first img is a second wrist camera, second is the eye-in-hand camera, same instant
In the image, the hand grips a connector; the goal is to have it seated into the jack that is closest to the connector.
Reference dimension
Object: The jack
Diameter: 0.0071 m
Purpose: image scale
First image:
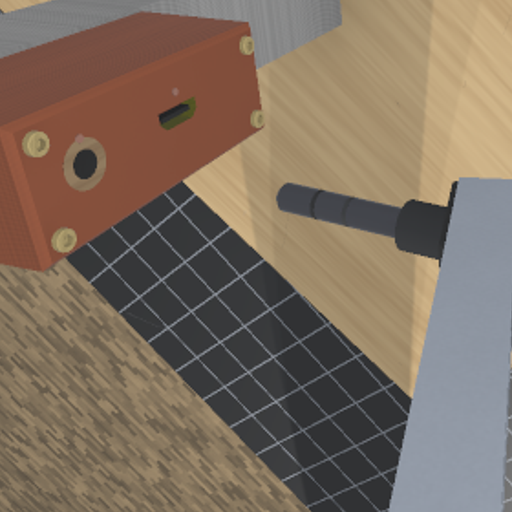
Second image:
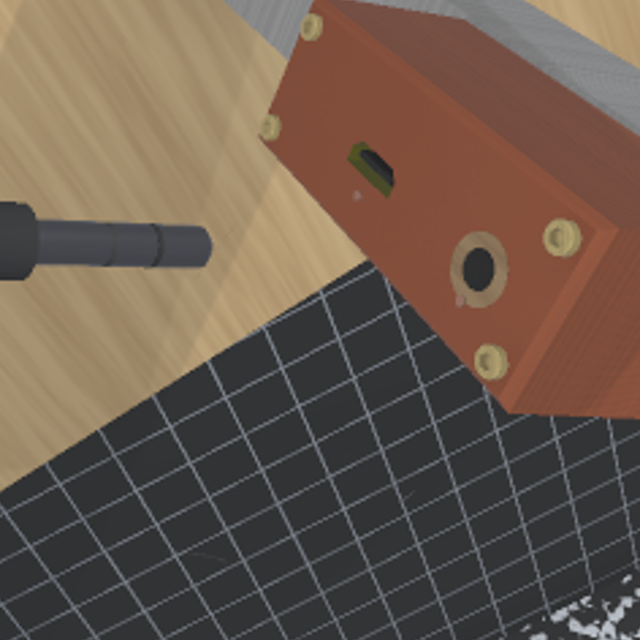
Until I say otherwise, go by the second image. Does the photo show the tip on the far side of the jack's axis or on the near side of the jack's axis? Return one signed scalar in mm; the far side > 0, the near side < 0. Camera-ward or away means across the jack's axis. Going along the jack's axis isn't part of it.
-0.5
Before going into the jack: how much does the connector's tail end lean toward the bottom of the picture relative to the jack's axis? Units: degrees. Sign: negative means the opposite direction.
3
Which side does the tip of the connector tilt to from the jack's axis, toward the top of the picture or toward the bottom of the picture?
Up
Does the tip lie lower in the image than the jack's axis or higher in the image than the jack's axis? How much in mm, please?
Lower, 0.3 mm
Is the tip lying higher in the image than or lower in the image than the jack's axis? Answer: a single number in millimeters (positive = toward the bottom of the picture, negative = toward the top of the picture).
0.3
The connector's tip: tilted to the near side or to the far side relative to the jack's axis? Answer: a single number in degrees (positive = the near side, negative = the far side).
-6
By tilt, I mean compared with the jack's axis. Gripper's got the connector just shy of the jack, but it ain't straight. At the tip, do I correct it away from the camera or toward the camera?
Toward
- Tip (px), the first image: (282,196)
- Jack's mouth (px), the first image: (85,164)
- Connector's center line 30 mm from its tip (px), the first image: (407,225)
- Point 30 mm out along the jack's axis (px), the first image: (200,182)
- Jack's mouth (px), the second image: (478,269)
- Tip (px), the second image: (203,247)
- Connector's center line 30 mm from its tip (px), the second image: (21,241)
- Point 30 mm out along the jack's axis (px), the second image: (320,255)
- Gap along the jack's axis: 50.6 mm
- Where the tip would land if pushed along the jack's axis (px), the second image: (480,271)
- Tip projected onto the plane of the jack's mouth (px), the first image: (83,165)
